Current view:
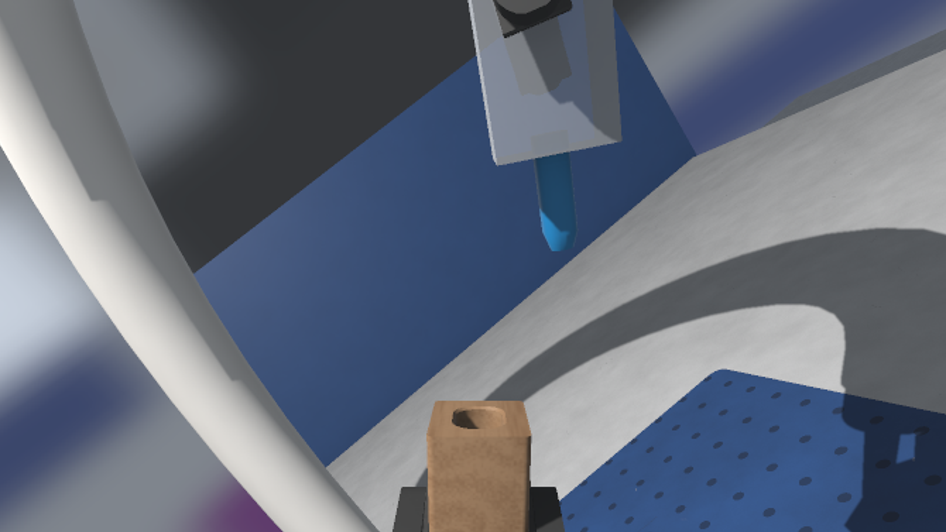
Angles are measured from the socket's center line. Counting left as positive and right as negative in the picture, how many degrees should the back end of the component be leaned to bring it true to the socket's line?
-9.8°
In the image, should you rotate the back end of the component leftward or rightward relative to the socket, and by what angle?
Rightward, 9.8°
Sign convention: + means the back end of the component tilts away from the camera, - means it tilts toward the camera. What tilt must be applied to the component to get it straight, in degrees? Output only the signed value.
+9.6
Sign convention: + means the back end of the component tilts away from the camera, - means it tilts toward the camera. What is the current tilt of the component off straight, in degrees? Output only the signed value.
-9.6
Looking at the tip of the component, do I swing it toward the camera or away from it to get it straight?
Toward
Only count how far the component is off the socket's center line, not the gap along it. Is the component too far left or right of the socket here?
right
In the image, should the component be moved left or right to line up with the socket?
Left
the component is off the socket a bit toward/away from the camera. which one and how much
away, 31.8 mm
